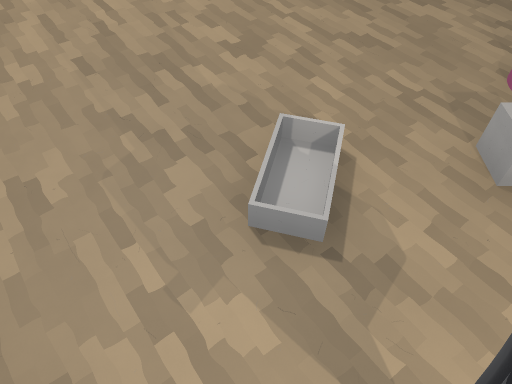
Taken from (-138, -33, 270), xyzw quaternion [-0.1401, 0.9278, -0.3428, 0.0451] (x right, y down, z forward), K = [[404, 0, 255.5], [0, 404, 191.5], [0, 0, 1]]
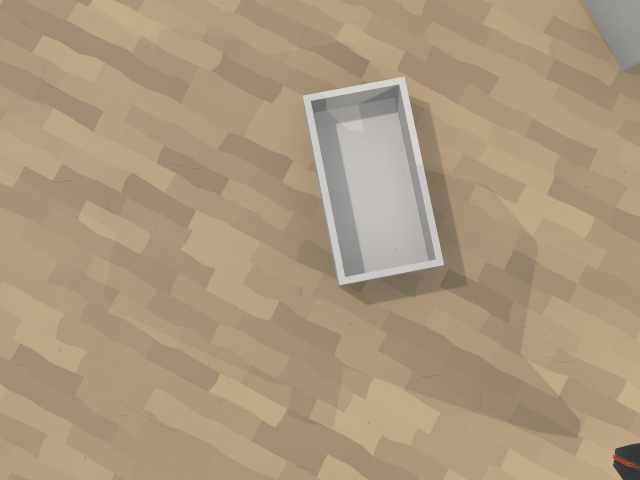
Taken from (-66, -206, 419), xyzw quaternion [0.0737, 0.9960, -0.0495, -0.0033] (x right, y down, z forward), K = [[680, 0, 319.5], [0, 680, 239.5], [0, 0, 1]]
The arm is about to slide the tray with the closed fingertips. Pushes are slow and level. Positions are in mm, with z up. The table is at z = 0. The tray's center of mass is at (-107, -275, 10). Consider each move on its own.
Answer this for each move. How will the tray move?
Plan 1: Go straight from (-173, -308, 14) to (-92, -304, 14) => It slides, and turns counterclockwise by about 40° (seen from above).
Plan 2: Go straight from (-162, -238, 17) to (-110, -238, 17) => It slides, and turns clockwise by about 25° (seen from above).
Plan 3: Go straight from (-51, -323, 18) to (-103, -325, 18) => It slides, and turns clockwise by about 25° (seen from above).
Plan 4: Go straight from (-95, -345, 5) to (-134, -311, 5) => It slides, and turns clockwise by about 30° (seen from above).
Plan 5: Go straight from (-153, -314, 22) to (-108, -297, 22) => It slides, and turns counterclockwise by about 25° (seen from above).
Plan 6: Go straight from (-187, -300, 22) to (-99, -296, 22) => It slides, and turns counterclockwise by about 35° (seen from above).
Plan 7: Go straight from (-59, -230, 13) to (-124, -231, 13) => It slides, and turns counterclockwise by about 40° (seen from above).
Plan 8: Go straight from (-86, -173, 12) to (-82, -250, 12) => It slides, and turns clockwise by about 15° (seen from above).
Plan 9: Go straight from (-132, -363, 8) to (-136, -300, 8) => It slides, and turns clockwise by about 20° (seen from above).
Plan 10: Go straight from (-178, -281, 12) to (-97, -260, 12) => It slides, and turns clockwise by about 35° (seen from above).
